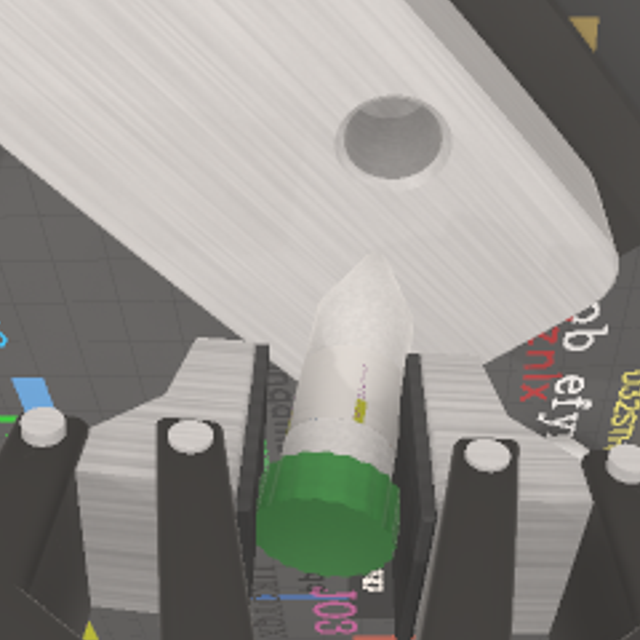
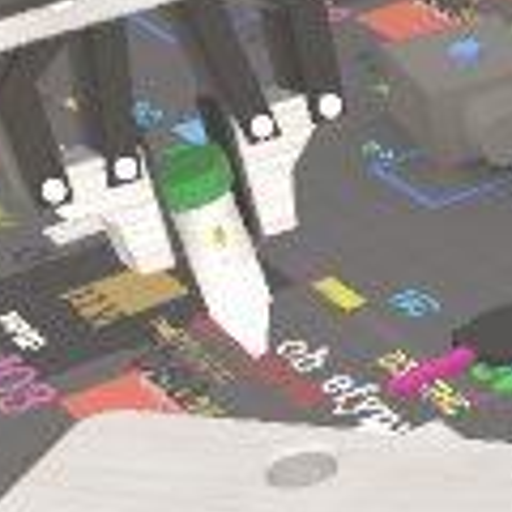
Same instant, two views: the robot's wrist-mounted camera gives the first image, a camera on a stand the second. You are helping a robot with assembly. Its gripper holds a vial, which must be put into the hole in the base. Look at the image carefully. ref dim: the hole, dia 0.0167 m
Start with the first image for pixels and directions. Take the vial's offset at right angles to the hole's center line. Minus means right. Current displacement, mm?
4 mm

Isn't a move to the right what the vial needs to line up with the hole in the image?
Yes

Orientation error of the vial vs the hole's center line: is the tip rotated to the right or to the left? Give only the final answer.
right
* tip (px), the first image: [375, 261]
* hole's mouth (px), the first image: [393, 145]
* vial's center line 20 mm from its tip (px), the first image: [356, 364]
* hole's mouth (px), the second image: [300, 465]
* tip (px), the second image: [258, 351]
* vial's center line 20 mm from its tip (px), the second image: [228, 273]
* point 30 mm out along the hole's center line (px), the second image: [275, 346]
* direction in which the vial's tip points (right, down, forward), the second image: [0.25, 0.74, 0.63]
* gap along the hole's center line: 30 mm
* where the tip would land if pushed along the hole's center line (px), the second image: [284, 469]
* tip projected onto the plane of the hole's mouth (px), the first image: [371, 141]
